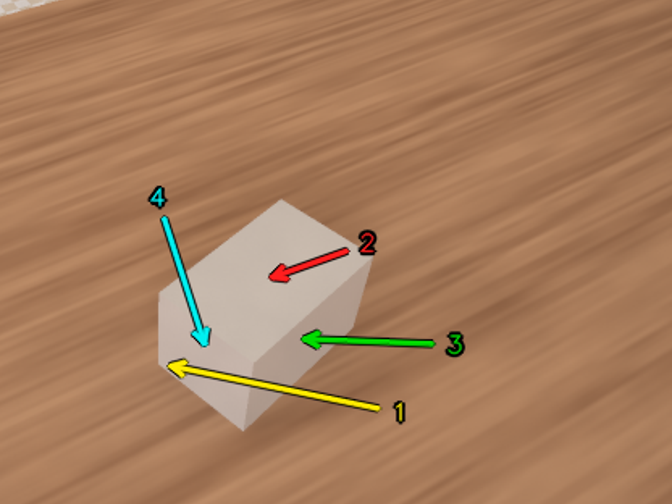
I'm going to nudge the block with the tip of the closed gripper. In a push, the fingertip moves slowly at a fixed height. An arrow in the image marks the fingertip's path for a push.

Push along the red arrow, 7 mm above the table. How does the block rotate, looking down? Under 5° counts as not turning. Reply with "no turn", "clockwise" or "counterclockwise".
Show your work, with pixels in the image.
The push goes from (346, 251) to (272, 277).
In the image, it goes mostly left.
The center of mass is at (262, 311). Projected to the push's height, it's at (259, 330).
The push's line passes above the center of mass.
Pushing left, above the center of mass, turns it counterclockwise.
Answer: counterclockwise
